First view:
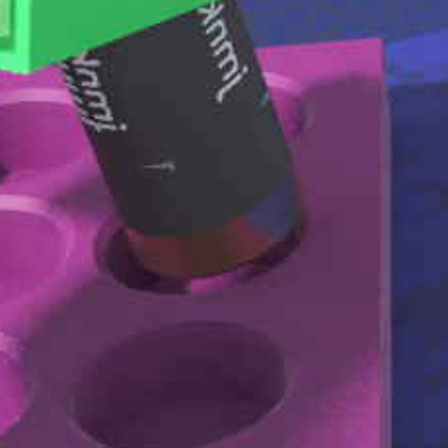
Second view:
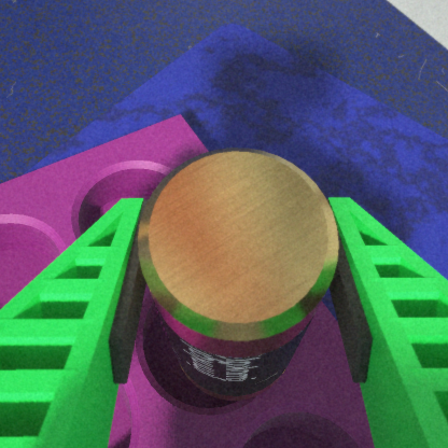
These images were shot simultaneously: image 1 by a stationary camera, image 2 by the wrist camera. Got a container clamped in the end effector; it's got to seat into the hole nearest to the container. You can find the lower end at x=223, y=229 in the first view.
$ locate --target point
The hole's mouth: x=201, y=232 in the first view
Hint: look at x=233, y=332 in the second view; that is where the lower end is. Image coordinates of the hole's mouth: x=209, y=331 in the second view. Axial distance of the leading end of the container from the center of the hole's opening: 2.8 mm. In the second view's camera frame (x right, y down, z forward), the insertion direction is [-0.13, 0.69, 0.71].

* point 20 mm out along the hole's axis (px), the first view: x=187, y=139
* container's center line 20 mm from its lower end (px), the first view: x=189, y=141
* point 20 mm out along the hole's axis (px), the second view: x=217, y=302
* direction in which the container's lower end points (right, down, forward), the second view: [0.00, 0.60, 0.80]
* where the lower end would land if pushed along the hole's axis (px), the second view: x=232, y=336
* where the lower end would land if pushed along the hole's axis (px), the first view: x=225, y=242

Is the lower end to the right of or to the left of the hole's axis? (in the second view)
right

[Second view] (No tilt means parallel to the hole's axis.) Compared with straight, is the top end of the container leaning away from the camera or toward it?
Toward

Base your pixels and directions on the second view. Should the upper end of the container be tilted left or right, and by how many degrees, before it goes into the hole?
Right, 5 degrees

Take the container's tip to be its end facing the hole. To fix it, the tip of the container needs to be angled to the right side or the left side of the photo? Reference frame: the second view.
It needs to be angled to the left side.

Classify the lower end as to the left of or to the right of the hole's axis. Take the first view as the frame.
right

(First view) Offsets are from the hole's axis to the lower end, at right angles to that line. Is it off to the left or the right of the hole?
right
